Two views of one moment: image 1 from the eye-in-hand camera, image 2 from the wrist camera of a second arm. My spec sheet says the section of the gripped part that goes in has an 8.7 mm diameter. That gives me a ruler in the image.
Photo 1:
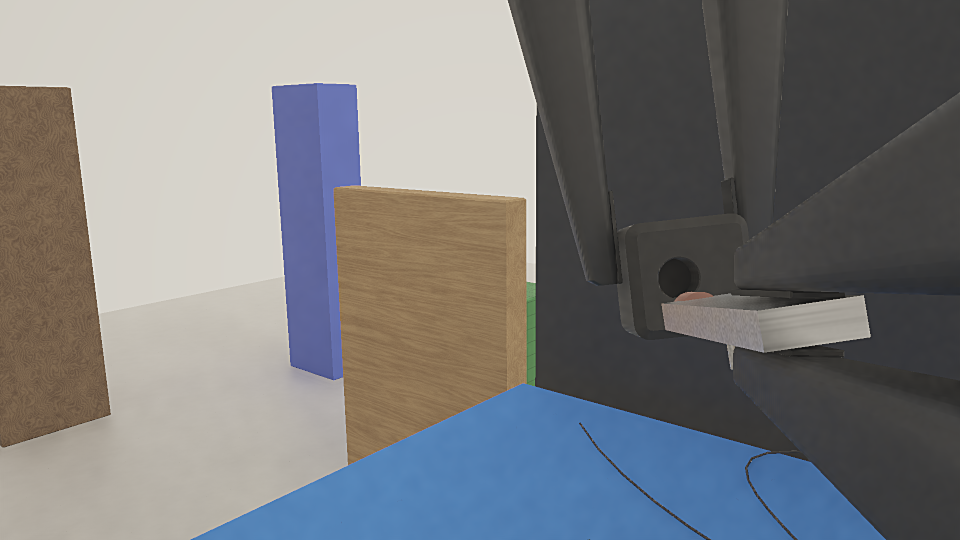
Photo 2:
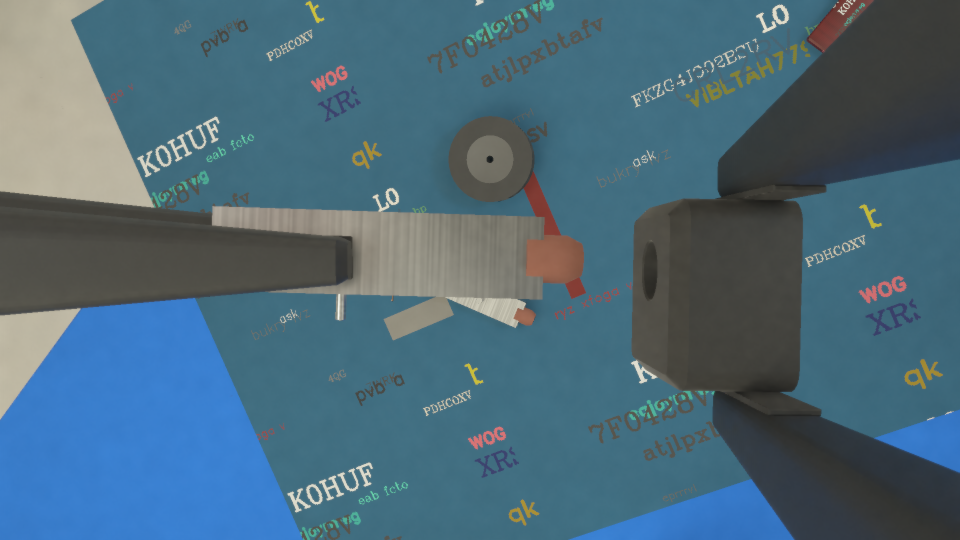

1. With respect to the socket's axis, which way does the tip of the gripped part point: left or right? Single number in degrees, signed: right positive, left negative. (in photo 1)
1

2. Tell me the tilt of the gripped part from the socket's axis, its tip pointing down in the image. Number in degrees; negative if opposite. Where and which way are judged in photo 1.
1

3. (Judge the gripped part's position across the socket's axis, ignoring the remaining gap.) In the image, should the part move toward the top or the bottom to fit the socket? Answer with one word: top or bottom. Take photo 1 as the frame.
top

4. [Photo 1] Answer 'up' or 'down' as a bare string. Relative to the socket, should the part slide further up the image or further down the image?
up

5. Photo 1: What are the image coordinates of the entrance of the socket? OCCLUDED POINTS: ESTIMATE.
[679, 278]

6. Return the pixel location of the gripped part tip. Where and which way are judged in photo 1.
[688, 310]

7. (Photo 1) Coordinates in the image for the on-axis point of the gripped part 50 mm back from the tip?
[773, 319]

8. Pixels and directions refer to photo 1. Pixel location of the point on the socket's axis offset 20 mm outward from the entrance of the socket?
[704, 279]

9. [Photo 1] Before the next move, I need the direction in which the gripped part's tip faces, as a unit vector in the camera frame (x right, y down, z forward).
[0.02, 0.03, 1.00]

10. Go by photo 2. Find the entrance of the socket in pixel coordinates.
[649, 270]

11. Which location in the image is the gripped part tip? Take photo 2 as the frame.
[580, 260]

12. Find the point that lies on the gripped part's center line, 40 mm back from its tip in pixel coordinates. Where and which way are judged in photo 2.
[357, 253]

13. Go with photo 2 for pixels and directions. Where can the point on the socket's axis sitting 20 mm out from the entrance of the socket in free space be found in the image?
[532, 268]

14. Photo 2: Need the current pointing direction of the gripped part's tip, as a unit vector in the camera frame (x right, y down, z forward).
[1.00, 0.03, 0.05]

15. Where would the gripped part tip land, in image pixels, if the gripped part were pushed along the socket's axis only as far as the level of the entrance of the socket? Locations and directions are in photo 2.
[639, 261]

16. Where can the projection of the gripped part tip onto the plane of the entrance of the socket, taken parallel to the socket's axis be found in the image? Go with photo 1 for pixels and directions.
[675, 308]

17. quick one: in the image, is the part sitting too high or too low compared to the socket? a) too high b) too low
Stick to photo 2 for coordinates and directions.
a

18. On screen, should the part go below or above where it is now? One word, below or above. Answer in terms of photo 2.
below
